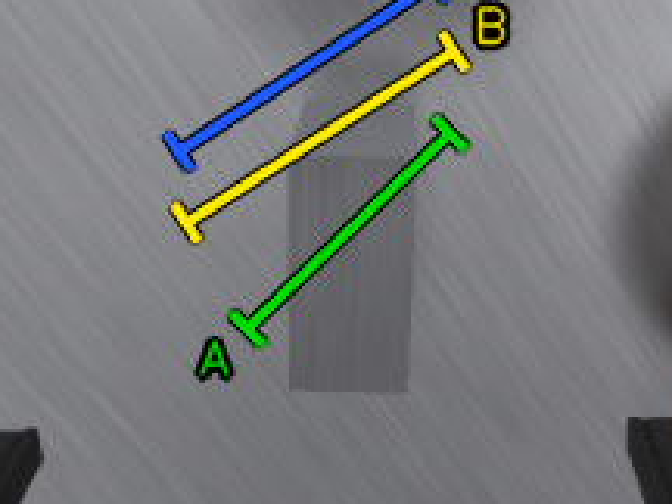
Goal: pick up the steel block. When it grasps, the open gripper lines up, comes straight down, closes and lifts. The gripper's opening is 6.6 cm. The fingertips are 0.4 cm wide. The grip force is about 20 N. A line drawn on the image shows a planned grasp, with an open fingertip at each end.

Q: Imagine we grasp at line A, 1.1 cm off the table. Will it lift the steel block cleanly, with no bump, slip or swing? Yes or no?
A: Yes
